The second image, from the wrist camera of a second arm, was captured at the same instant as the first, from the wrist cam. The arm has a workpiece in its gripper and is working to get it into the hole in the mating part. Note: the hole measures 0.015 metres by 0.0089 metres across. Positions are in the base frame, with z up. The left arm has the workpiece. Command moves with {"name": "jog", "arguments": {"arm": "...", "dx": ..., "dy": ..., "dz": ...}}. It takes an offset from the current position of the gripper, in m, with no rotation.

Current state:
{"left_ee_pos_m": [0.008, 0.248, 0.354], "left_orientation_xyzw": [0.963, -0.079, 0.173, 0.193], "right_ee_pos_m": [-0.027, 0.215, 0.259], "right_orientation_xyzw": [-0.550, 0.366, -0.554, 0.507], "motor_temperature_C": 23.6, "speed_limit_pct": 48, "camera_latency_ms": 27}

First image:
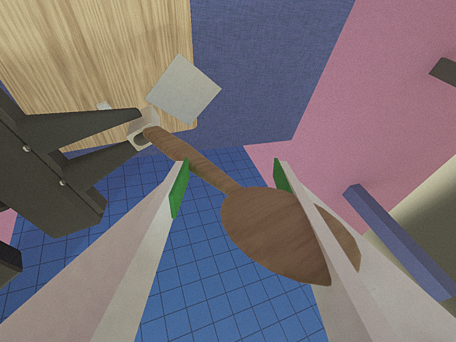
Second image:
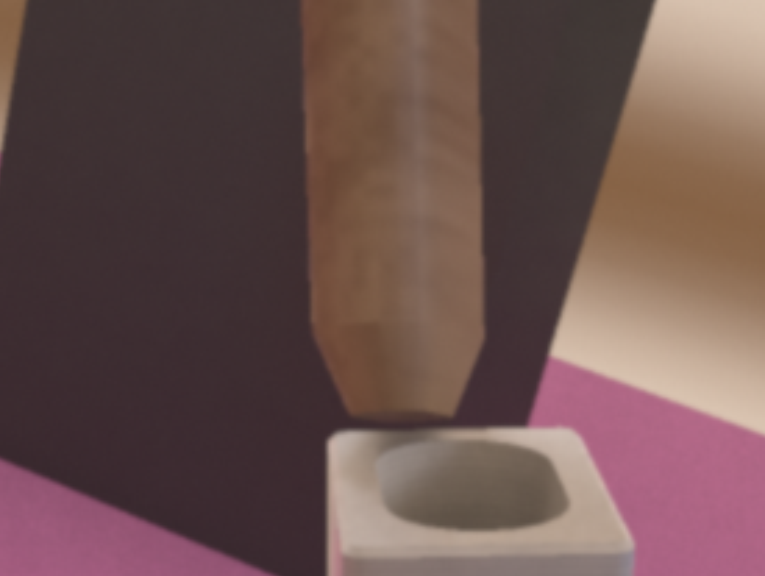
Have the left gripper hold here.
{"name": "jog", "arguments": {"arm": "left", "dx": 0.000, "dy": 0.000, "dz": 0.000}}
